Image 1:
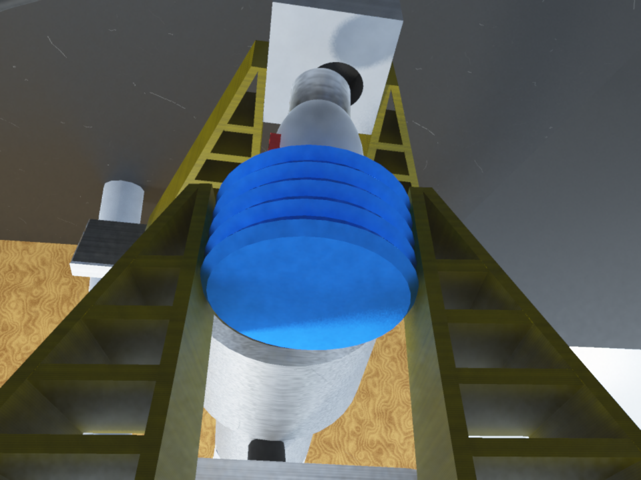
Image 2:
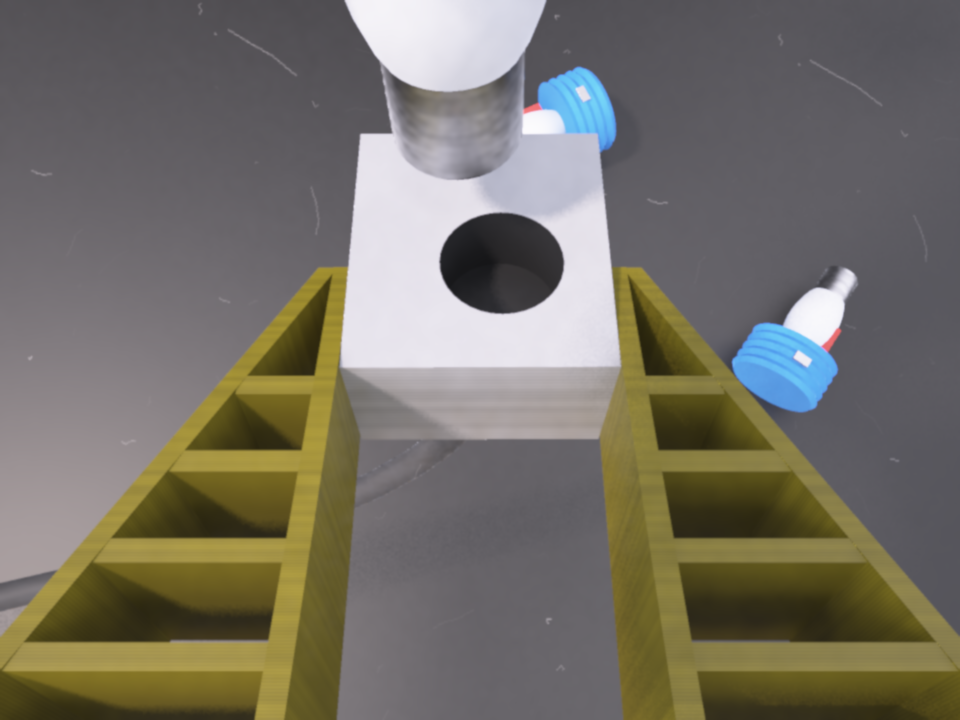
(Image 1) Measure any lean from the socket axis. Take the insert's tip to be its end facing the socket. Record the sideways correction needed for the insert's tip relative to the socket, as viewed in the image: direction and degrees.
Left, 2°
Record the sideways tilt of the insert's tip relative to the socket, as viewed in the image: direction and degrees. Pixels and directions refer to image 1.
Right, 2°
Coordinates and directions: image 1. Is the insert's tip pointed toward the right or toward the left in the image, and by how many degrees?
Toward the right, 2°
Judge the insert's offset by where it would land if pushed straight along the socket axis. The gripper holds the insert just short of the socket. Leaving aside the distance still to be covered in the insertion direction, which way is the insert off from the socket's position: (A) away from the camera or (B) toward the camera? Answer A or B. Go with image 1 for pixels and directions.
B
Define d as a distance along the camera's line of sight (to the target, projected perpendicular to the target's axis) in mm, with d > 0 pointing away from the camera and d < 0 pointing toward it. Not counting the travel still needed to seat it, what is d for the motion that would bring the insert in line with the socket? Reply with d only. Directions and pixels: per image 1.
6.5
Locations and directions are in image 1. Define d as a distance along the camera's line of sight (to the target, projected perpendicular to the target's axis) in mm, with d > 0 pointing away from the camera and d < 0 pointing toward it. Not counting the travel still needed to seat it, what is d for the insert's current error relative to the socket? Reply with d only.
-6.5
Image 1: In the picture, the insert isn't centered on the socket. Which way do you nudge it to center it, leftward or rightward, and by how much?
Rightward, 3.0 mm
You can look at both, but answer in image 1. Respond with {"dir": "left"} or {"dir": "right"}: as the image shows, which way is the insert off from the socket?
{"dir": "left"}
